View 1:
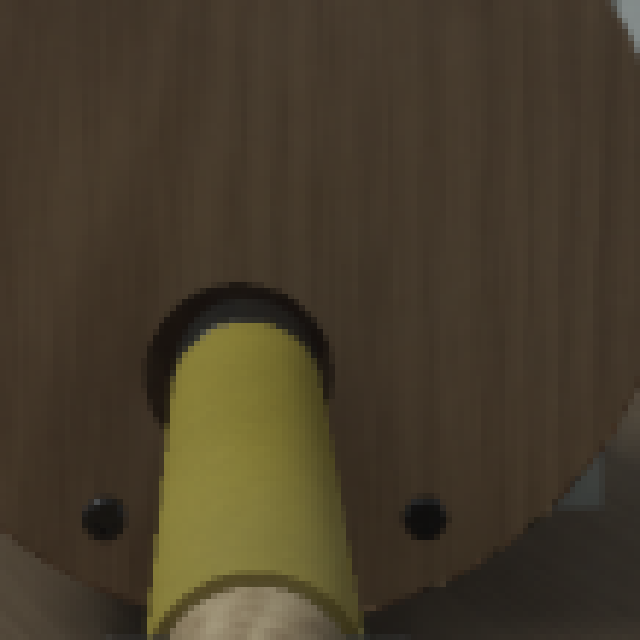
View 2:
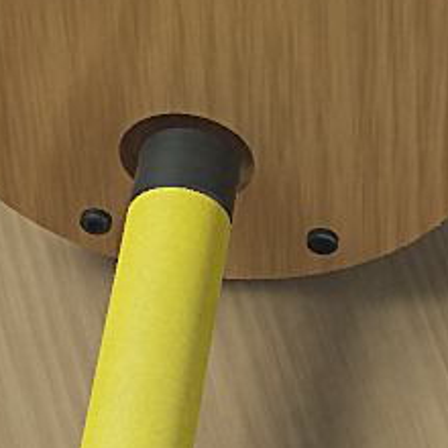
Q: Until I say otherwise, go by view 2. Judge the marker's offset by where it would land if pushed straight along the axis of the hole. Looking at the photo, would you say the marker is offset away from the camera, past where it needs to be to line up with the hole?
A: No
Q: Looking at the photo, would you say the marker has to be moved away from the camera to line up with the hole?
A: Yes
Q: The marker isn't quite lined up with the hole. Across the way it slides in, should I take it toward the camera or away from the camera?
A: away
